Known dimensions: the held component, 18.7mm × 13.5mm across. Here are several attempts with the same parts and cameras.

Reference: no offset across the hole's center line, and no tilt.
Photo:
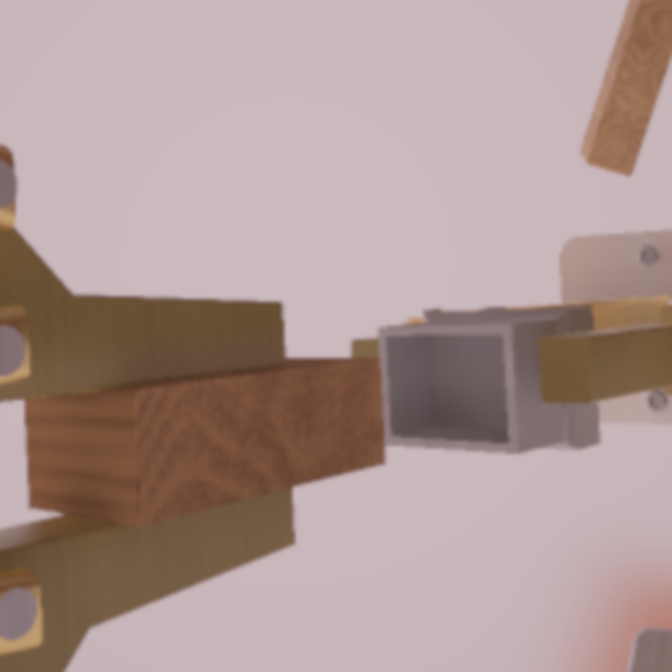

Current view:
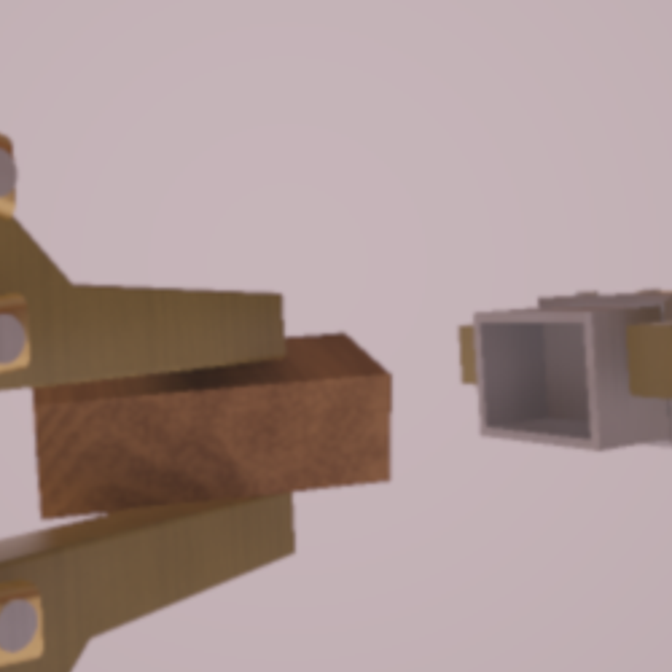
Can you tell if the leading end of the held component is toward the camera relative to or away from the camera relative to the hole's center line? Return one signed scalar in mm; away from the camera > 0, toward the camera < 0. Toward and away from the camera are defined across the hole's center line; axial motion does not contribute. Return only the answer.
-3.0
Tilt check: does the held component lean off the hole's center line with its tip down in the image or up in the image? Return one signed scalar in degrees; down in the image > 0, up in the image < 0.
2
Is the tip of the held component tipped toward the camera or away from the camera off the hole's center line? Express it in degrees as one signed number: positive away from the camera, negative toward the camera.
-18
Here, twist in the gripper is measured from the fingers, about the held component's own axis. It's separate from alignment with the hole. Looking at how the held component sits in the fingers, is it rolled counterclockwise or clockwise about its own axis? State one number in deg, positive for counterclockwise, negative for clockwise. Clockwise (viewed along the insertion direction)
-14
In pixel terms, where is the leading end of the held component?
[367, 402]
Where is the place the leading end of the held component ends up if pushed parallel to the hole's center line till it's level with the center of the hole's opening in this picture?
[547, 379]
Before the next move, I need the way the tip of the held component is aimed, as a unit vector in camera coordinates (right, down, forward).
[0.97, -0.06, 0.23]

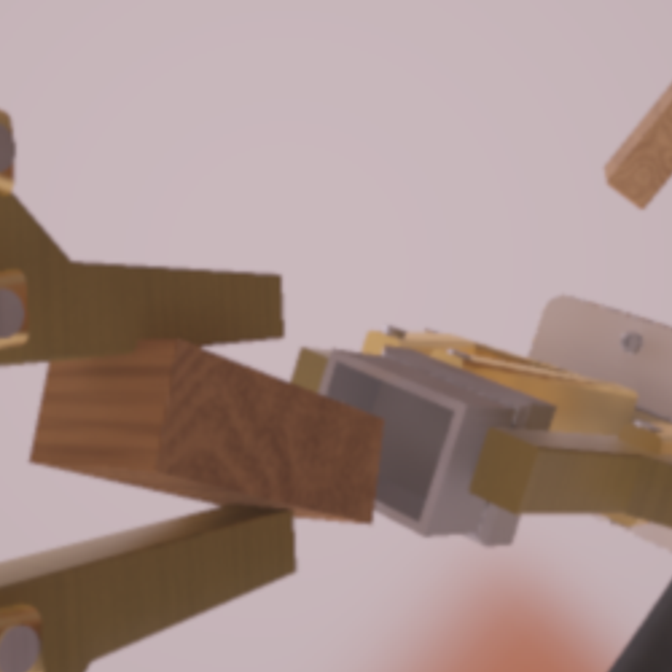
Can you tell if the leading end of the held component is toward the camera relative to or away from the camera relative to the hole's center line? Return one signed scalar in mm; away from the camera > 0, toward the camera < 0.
1.3
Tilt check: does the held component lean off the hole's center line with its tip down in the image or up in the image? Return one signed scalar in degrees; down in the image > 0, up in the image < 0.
9
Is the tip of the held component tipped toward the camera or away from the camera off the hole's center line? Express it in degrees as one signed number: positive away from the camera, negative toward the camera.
3
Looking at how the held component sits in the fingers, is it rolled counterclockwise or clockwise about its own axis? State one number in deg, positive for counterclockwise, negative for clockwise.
0
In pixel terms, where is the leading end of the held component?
[318, 468]
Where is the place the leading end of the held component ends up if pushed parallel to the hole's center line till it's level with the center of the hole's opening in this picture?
[368, 468]
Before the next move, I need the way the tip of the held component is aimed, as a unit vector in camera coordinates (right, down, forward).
[0.58, 0.31, 0.76]

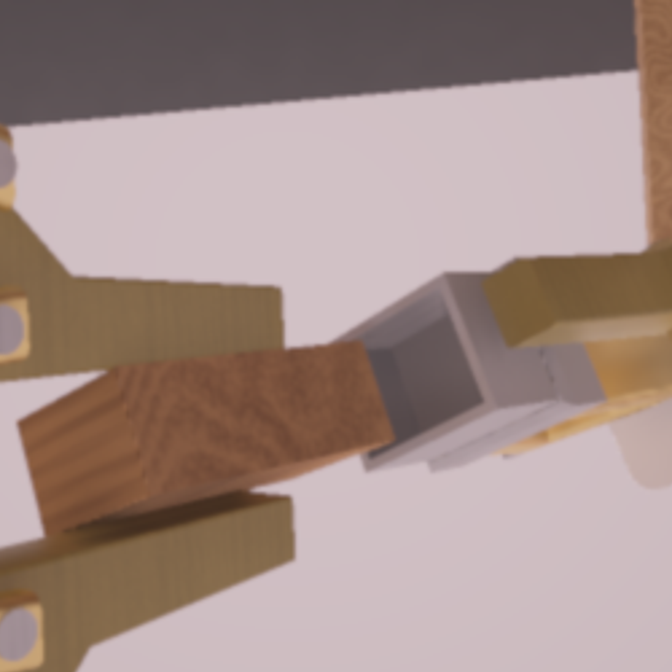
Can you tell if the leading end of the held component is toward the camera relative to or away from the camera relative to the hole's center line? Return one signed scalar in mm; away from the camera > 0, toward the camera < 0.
8.1
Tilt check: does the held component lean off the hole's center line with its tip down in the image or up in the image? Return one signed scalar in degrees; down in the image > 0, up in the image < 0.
-2
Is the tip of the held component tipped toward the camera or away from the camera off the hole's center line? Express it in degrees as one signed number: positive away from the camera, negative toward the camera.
4
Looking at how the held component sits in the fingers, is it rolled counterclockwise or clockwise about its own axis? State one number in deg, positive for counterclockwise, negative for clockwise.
19
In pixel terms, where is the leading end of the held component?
[327, 411]
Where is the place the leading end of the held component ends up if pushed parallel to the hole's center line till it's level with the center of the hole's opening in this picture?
[361, 406]
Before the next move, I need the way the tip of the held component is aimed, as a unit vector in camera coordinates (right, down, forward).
[0.66, -0.02, 0.75]

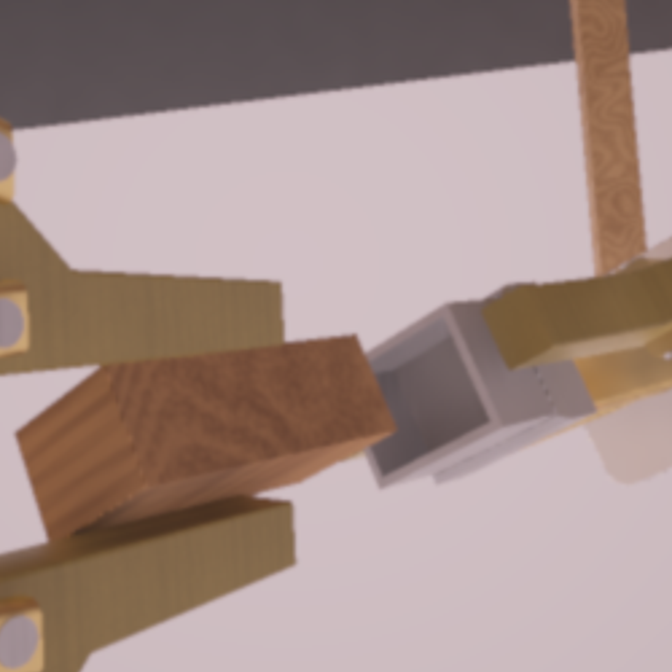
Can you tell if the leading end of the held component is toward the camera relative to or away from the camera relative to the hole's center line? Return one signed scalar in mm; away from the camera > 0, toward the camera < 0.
1.0
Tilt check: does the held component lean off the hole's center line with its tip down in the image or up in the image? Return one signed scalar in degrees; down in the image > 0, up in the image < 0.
0
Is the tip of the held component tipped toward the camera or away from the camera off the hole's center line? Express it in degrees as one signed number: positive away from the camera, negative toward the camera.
0
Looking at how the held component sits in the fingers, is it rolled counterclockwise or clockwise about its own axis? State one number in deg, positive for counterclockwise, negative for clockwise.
25
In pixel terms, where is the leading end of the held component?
[328, 410]
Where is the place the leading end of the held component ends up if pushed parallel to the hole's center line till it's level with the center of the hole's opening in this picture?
[405, 395]
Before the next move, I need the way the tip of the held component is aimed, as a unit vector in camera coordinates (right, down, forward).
[0.68, -0.03, 0.74]

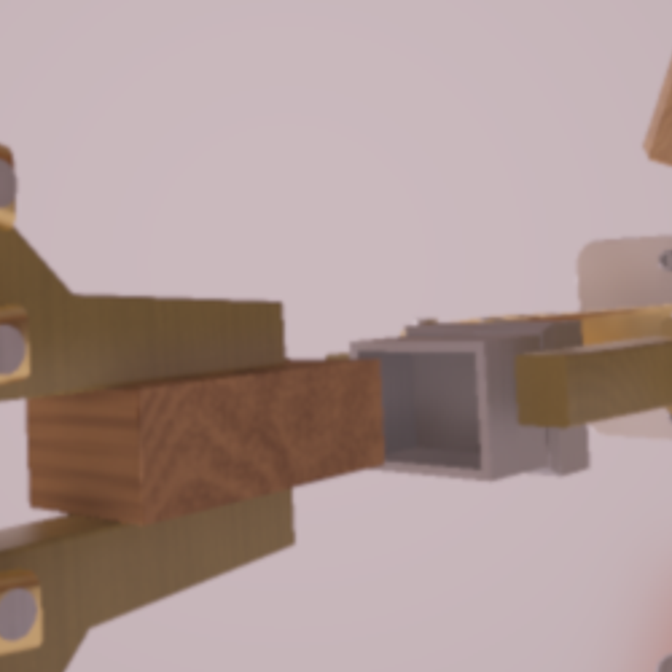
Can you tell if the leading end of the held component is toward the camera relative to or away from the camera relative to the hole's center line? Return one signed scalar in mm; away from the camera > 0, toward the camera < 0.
2.4
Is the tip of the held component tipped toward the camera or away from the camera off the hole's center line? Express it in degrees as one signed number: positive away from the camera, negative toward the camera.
4
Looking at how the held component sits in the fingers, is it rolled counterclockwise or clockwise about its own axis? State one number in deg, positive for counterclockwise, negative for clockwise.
0
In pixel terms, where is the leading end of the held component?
[325, 409]
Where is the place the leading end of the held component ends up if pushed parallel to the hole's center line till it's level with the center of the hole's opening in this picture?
[400, 396]
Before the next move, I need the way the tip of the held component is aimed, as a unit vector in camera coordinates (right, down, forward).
[0.65, -0.01, 0.76]

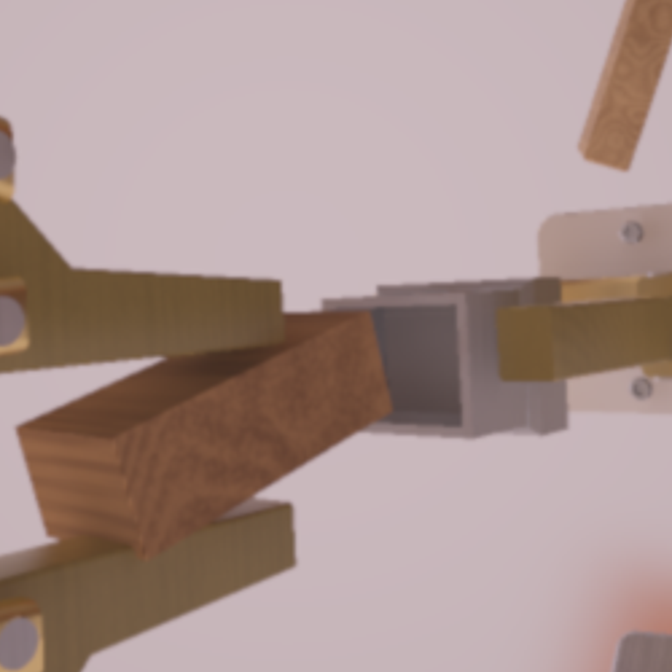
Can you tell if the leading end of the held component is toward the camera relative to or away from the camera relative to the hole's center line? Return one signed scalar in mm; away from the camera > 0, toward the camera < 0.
3.8
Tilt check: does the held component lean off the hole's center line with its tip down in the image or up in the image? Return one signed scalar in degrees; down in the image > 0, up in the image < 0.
-15
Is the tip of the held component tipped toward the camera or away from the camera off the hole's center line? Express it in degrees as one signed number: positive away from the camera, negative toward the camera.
-6
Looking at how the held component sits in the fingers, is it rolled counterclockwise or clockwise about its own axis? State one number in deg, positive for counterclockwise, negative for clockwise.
-1
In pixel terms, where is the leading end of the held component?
[328, 359]
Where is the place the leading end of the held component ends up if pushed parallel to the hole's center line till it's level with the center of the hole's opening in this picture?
[368, 354]
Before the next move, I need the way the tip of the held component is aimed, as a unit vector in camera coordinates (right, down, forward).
[0.68, -0.28, 0.68]

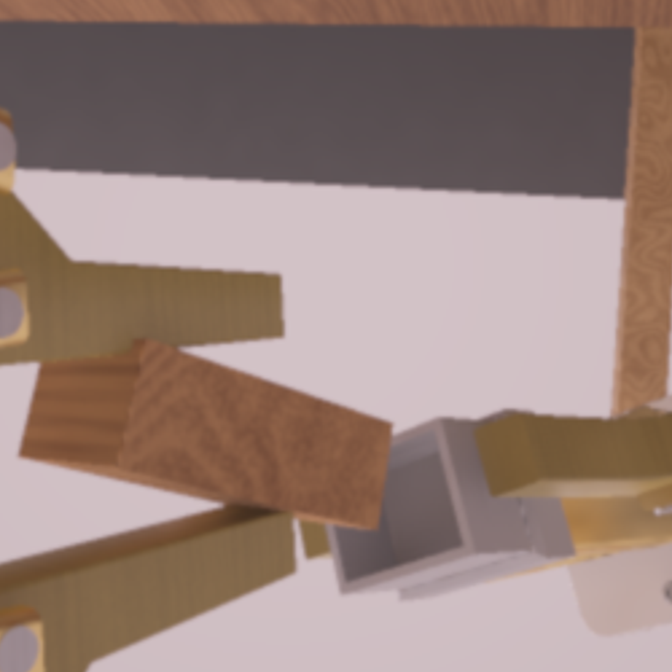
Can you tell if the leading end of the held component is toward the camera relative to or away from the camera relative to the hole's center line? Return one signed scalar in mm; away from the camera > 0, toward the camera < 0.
-0.8
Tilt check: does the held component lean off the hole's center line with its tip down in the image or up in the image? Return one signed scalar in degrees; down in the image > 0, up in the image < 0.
10
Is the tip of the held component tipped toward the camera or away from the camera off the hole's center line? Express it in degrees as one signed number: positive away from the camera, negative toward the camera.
-1
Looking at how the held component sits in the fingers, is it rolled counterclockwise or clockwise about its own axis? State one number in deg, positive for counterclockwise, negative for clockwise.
1
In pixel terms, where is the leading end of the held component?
[331, 471]
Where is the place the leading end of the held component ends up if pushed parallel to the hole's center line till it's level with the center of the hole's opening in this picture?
[392, 472]
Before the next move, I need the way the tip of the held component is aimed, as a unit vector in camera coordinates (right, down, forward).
[0.69, 0.31, 0.66]
